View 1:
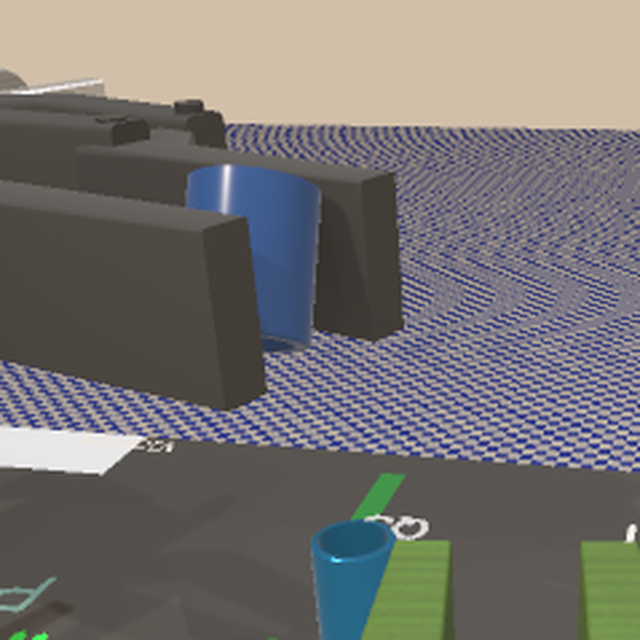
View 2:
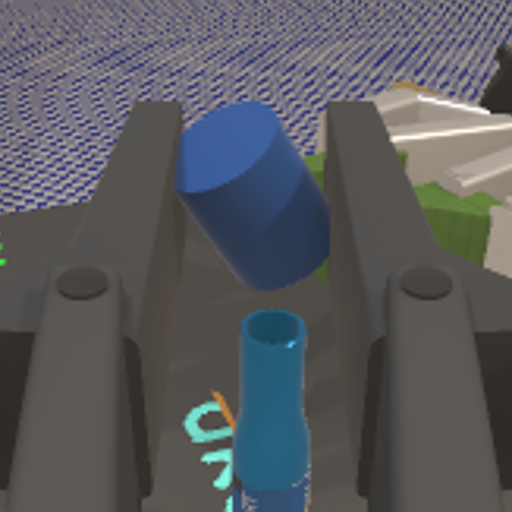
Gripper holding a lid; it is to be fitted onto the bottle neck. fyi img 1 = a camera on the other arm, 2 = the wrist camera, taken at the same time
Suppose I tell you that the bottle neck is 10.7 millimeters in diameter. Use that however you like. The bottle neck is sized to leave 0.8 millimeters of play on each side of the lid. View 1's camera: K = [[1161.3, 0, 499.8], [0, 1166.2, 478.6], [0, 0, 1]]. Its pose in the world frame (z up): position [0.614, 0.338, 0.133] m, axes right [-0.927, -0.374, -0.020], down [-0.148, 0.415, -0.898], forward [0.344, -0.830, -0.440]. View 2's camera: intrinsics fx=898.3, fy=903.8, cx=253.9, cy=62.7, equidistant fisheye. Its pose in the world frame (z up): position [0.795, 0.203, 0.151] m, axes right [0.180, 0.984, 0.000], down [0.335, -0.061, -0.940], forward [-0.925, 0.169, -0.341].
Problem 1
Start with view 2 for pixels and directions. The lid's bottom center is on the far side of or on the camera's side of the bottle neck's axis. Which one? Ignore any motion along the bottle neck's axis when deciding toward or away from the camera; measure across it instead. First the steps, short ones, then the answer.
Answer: View 2: bottom at x=285, y=245, bottle neck at x=273, y=327
View 1: bottom at x=244, y=343, bottle neck at x=353, y=538
Let g be the gap along the axis, d the offset away from view 2's camera, and s the offset to the right in view 2
s ≈ 1.7 mm
In view 2 it looks 11.1 mm out along the axis: 0.8 g + 0.6 d = 11.1
In view 1 it looks 24.7 mm out along the axis: 0.88 g - 0.33 d - 0.35 s = 24.7
Solving: g = 23.8 mm, d = -13.2 mm
So: Camera's side

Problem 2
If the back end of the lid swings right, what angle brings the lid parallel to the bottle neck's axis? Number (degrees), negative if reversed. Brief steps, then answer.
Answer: Bottom at x=285, y=245
10 mm back along its center line: x=252, y=195
If it were straight, that would be at x=287, y=179
The difference has a component of 34.0 px left
At about 7.71 px/mm, that's 34.0 / 7.71 = 4.4 mm
Its back end leans asin(4.4 / 10) = 26° that way, so its bottom points right
So: 26

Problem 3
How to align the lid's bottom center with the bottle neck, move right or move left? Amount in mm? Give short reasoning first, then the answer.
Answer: Bottom at x=285, y=245, bottle neck at x=273, y=327
Gap along the axis ≈ 23.8 mm
Pushed straight on, it lands at x=283, y=380
Its miss has a component of 11.0 px right
Scale that way ≈ 6.46 px/mm
Offset = 11.0 / 6.46 = 1.7 mm
So: Left, 1.7 mm

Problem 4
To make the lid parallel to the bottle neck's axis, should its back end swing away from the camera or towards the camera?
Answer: Away
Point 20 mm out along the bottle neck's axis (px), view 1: x=340, y=389
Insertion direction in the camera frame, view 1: [0.02, 0.90, 0.44]
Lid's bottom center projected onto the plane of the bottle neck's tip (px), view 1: x=265, y=517
